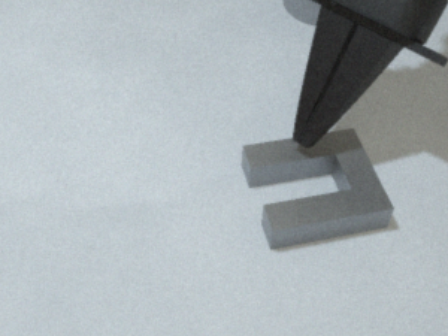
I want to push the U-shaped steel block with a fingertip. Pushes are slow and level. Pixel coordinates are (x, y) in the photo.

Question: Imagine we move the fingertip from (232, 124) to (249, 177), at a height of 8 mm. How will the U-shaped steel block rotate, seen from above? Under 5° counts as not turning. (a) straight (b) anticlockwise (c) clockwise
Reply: b
